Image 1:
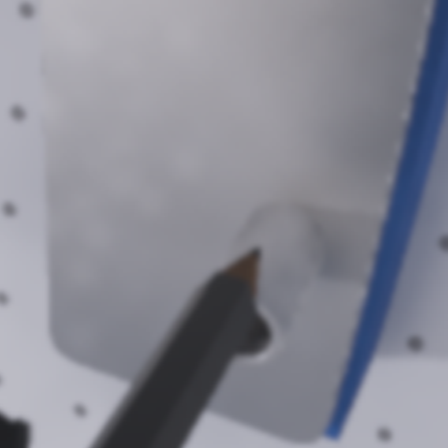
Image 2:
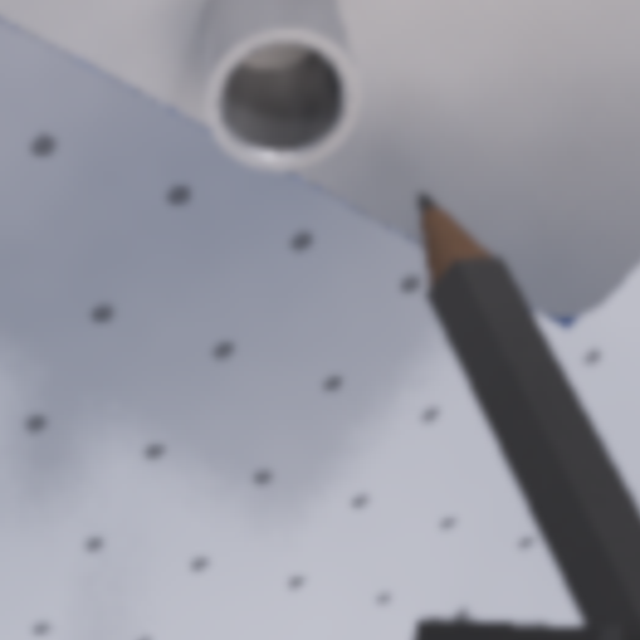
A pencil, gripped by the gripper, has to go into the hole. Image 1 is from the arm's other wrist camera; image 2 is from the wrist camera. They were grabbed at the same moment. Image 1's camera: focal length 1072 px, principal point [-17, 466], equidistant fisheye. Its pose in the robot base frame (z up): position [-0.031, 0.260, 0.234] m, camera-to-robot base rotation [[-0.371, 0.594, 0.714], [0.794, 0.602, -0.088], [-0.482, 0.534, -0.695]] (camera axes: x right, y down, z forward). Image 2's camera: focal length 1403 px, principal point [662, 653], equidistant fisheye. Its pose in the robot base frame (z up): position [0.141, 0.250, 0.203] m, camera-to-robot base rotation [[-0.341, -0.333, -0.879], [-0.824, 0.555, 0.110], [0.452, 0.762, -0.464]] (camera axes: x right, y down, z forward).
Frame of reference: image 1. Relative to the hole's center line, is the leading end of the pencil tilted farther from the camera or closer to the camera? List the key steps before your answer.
If it were straight, the pencil would be seen about 42° from end-on
It's seen about 30° from end-on
Its tail end leans 42 - 30 = 12° closer to the camera, so its leading end points farther from the camera
Answer: farther
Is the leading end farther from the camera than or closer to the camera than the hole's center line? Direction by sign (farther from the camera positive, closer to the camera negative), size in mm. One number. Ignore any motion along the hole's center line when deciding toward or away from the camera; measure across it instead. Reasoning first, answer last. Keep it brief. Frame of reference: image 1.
Image 1: leading end at [258, 249], hole at [237, 331]
Image 2: leading end at [421, 195], hole at [283, 101]
Let g be the gap along the axis, d the offset away from image 1's camera, and s the offset to the right in image 1
s ≈ -3.1 mm
In image 1 it looks -12.3 mm out along the axis: 0.72 g + 0.69 d + 0.01 s = -12.3
In image 2 it looks 12.2 mm out along the axis: 0.4 g - 0.76 d + 0.51 s = 12.2
Solving: g = 0.2 mm, d = -18.0 mm
Answer: -18.0
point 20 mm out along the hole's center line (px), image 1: [191, 416]
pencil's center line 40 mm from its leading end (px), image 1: [170, 393]
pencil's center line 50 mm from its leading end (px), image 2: [602, 548]
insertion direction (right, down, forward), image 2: [-0.28, -0.71, 0.65]
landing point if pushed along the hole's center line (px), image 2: [421, 194]
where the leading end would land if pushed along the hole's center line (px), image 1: [258, 248]
